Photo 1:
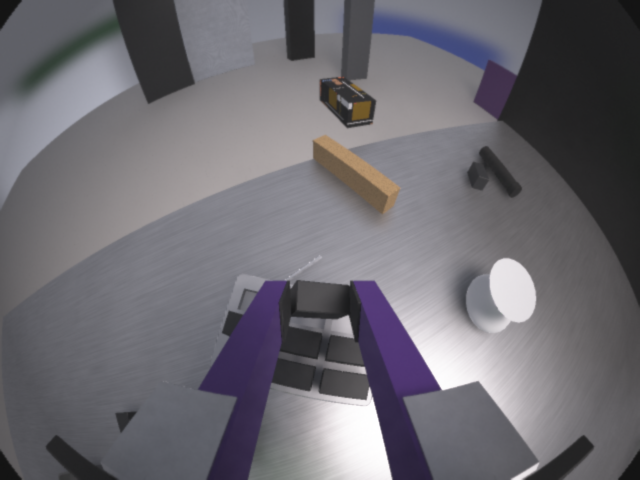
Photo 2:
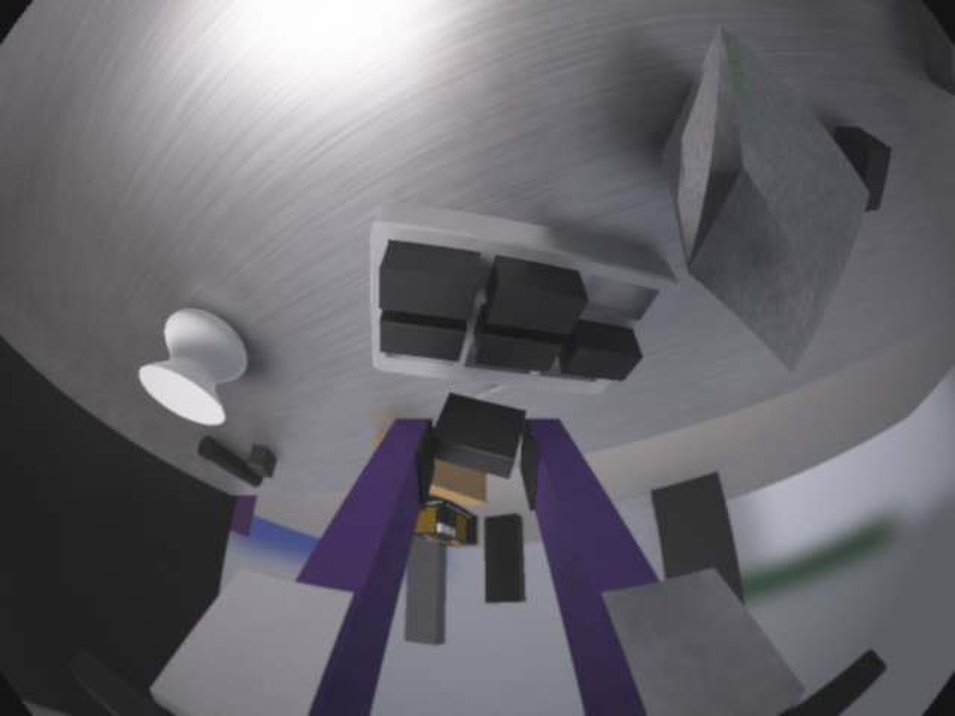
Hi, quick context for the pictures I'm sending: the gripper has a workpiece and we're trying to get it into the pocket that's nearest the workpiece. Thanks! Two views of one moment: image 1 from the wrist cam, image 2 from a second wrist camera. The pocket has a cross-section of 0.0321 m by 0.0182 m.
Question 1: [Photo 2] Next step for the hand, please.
Swing the workpiece's back end 16° right and 5° farther from the camera, pivoting on its leading end. Roll it 11° clockwise, as seen from its back end. Move the workpiece 7 mm right and 2 mm farther from the camera. Then guide it straight in.
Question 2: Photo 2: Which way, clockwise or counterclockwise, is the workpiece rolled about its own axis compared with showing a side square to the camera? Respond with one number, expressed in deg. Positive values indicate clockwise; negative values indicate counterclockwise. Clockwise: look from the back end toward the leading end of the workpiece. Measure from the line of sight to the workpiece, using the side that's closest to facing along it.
-9
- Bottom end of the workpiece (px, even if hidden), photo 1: (313, 305)
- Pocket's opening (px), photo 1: (305, 313)
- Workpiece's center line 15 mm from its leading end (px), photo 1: (320, 300)
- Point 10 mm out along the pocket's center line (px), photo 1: (304, 310)
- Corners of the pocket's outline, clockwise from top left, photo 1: (287, 298), (328, 306), (323, 329), (281, 320)
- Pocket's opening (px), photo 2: (501, 359)
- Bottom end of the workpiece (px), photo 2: (487, 413)
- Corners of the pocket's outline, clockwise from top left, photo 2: (470, 342), (540, 351), (528, 374), (463, 366)
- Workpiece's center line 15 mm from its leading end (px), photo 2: (476, 443)
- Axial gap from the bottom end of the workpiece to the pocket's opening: 29 mm
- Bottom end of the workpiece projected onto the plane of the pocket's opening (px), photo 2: (486, 357)
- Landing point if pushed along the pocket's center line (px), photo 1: (314, 315)
